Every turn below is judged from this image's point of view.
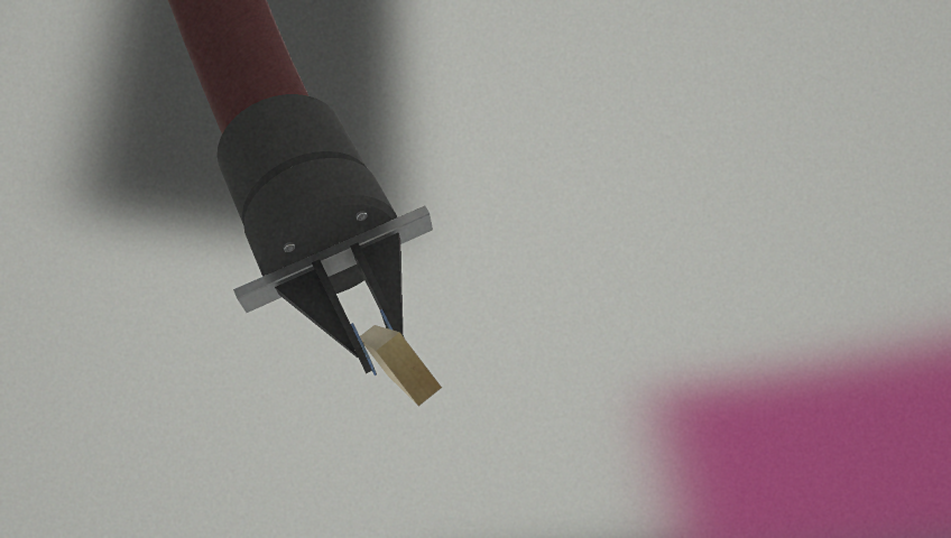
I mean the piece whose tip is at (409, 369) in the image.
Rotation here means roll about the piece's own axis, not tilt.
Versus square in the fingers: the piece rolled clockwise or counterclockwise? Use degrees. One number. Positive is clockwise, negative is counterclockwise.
-13
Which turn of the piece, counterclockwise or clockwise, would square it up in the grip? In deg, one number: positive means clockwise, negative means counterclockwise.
13
